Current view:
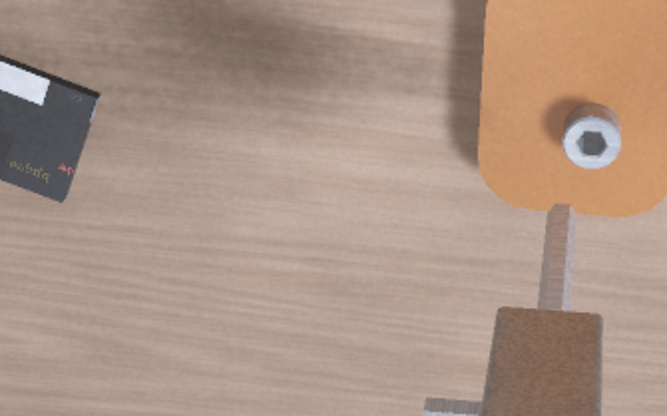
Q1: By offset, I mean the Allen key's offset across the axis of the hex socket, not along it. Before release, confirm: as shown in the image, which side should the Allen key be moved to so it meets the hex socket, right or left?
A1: Right
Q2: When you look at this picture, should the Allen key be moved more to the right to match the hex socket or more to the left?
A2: right
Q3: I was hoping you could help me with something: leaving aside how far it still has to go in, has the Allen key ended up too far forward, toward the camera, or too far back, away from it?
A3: back
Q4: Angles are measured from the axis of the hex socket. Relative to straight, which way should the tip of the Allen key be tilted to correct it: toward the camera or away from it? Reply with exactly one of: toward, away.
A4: away
